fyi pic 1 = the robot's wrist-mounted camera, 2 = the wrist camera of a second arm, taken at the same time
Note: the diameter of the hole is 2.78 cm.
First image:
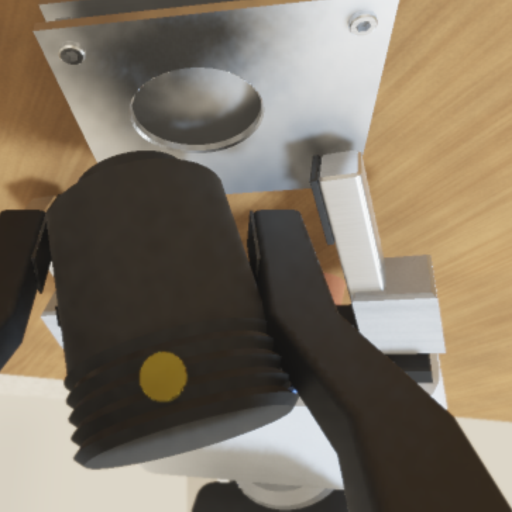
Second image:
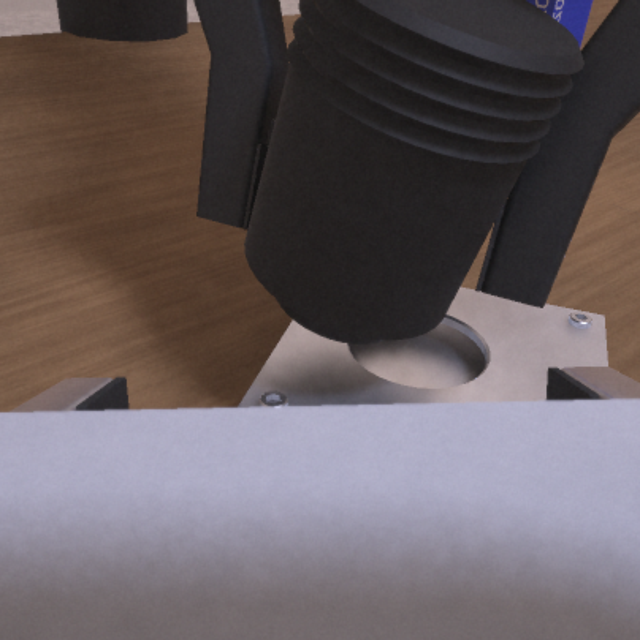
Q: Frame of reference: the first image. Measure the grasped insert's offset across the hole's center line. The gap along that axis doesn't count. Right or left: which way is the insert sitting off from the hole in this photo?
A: left
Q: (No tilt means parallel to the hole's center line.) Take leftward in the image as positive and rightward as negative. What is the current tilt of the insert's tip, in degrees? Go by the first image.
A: 14°
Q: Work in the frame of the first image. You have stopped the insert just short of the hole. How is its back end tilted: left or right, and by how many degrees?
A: Right, 14°
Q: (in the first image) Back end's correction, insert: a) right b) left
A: b
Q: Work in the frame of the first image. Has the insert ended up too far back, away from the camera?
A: Yes
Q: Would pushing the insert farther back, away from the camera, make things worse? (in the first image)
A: Yes
